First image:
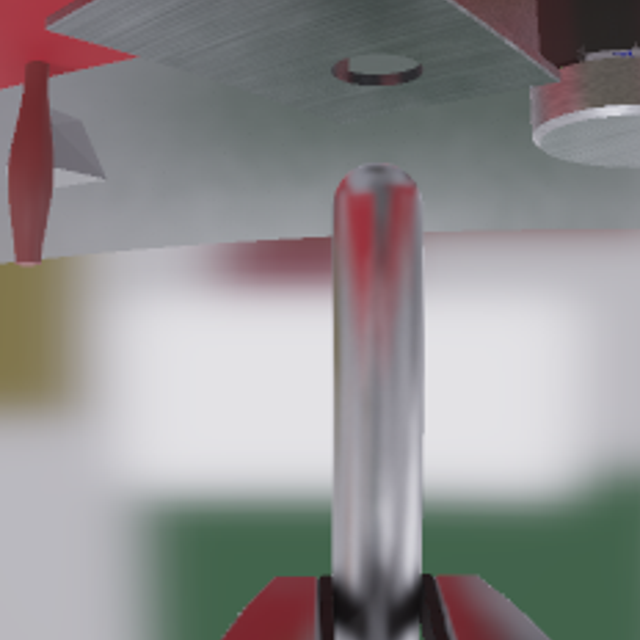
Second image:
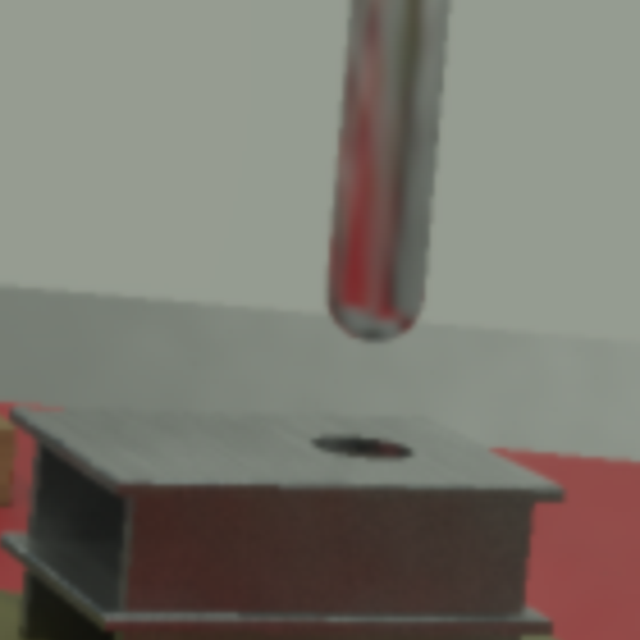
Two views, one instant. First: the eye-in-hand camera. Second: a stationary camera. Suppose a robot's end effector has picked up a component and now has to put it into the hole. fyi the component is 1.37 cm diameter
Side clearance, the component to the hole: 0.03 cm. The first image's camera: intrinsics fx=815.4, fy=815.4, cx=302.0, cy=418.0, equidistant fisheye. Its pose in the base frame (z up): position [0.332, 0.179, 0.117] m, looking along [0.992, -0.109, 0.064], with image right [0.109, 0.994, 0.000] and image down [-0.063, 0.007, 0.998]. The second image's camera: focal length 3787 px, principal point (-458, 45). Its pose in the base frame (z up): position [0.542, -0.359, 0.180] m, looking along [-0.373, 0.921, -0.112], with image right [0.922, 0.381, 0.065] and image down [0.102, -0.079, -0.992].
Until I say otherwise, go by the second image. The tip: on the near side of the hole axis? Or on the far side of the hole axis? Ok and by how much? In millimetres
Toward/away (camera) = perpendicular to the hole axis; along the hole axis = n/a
Near side, 0.2 mm
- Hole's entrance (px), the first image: (377, 70)
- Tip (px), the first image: (377, 164)
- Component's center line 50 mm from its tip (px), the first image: (377, 494)
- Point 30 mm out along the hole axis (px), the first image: (380, 258)
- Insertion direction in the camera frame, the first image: [0.00, -1.00, -0.06]
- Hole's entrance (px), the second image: (363, 447)
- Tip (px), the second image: (370, 341)
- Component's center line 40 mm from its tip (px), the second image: (394, 61)
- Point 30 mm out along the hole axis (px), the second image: (381, 239)
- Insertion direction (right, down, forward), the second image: [-0.06, 0.99, 0.11]
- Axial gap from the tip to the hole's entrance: 15.4 mm
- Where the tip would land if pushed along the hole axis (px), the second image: (361, 447)
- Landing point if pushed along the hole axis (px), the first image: (375, 70)
